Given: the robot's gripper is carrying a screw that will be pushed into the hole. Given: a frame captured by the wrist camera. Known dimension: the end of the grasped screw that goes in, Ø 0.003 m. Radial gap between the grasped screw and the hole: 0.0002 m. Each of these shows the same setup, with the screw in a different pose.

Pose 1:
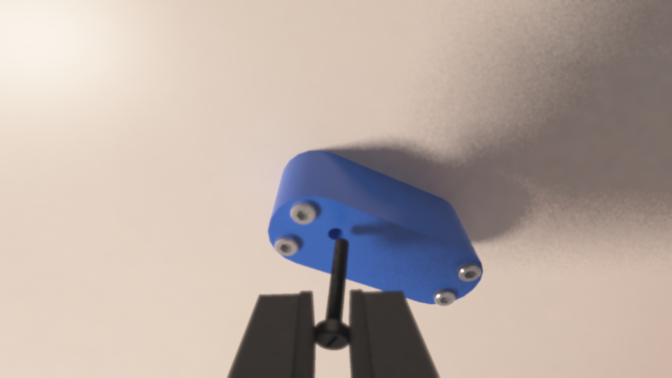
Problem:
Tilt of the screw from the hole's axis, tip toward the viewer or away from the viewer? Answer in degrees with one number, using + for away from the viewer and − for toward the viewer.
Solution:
-3
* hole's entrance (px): (335, 234)
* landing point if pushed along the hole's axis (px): (341, 231)

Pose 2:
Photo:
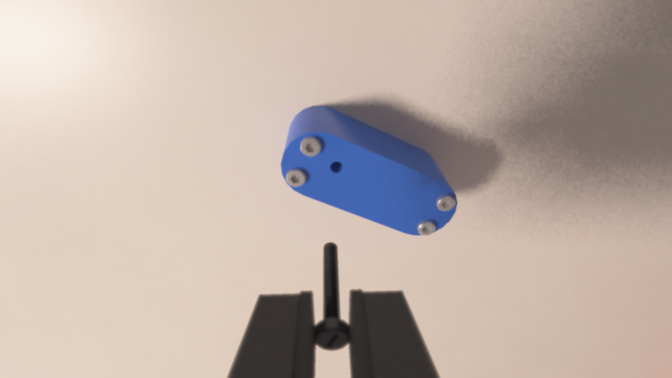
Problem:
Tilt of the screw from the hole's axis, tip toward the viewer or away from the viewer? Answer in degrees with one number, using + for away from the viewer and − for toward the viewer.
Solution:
0
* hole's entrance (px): (336, 167)
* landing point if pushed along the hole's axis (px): (329, 184)

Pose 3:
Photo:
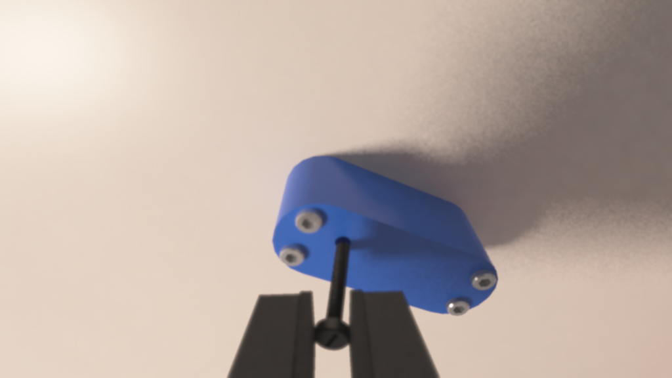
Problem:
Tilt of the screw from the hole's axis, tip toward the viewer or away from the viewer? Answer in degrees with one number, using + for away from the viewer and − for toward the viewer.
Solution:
0
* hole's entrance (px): (342, 242)
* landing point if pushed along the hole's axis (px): (343, 246)

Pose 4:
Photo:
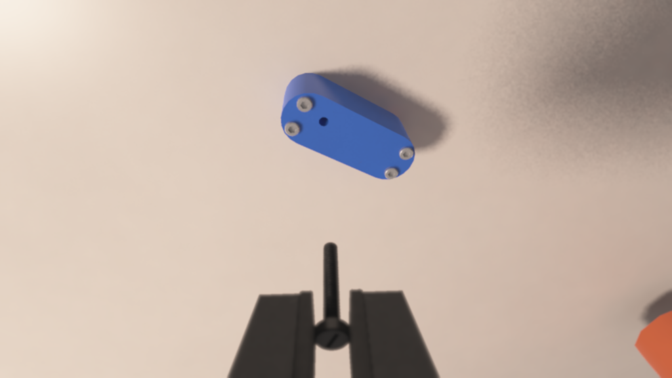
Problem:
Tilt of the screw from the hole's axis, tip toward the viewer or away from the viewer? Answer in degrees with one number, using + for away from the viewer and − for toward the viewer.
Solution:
5
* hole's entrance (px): (323, 121)
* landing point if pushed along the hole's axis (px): (322, 125)

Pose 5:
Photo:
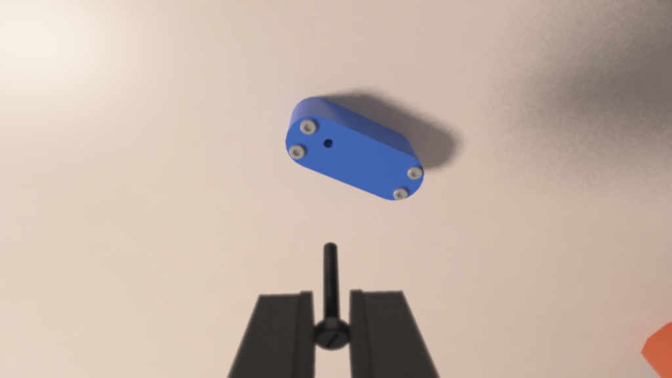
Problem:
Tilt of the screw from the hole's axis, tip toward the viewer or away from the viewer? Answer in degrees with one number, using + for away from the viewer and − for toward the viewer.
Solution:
0
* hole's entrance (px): (328, 143)
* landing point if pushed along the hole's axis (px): (328, 143)

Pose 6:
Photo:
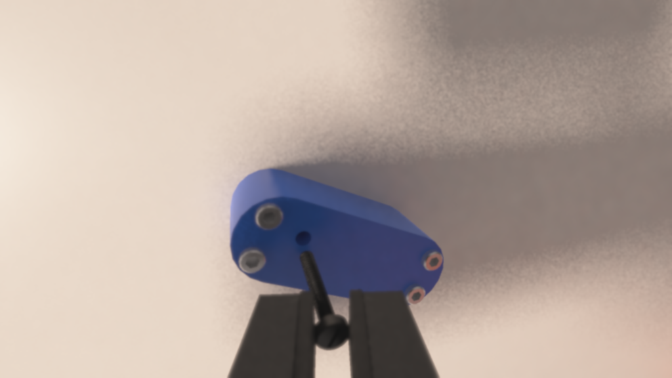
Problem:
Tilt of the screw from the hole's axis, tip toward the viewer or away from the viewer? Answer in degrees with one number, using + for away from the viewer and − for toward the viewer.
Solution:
-6
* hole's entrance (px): (303, 238)
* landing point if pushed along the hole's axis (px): (305, 252)

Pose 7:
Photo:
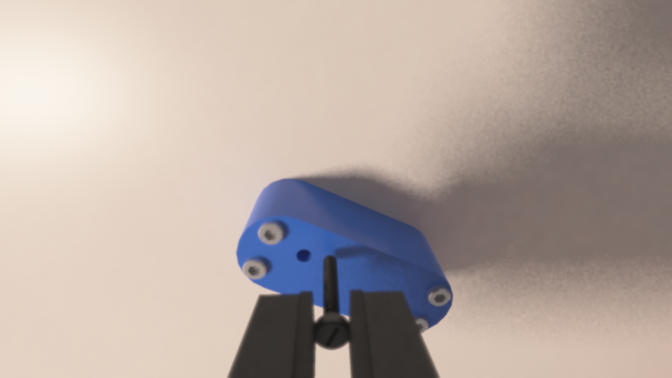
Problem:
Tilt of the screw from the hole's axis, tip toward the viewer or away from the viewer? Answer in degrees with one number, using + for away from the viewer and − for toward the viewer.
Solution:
4
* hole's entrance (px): (303, 255)
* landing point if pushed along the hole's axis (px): (329, 254)

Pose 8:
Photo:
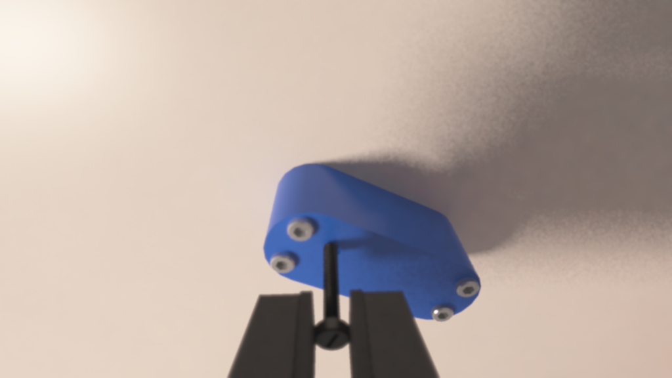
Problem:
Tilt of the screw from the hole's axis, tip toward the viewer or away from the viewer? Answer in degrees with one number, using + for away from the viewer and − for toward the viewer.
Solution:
0
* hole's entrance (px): (333, 250)
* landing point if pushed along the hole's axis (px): (330, 246)
